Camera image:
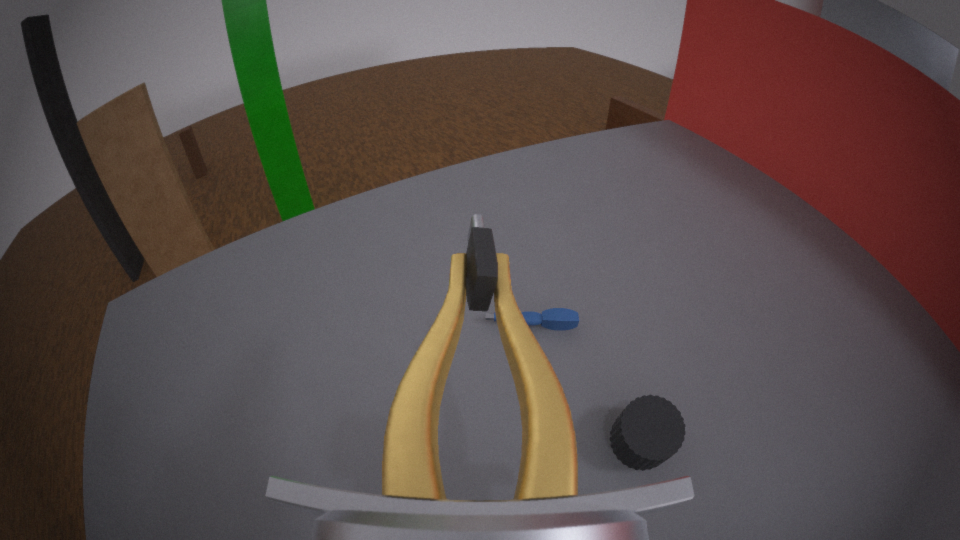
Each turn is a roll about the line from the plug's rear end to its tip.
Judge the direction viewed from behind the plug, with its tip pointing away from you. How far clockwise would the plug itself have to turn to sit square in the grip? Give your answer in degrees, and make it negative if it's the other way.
-11
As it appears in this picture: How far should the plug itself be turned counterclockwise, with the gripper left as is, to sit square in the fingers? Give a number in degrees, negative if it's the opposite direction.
11
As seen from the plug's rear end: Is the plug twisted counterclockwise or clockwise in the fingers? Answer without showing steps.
Clockwise
